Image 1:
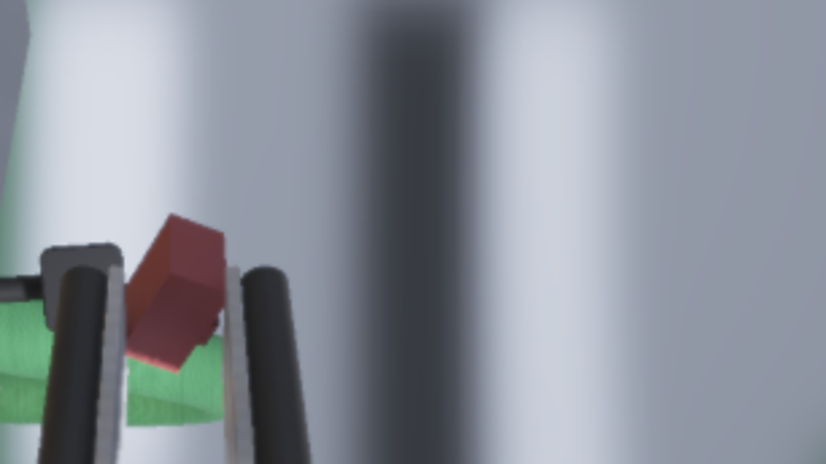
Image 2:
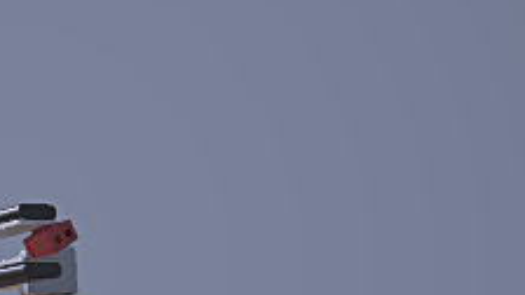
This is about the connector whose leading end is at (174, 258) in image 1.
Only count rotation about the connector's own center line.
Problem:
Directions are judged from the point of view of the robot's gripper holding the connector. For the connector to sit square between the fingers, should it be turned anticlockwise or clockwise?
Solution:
Anticlockwise
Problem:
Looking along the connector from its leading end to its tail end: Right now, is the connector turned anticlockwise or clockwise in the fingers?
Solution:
Anticlockwise
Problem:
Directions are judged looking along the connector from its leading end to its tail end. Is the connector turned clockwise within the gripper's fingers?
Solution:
No
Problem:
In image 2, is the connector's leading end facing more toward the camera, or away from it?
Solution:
Toward
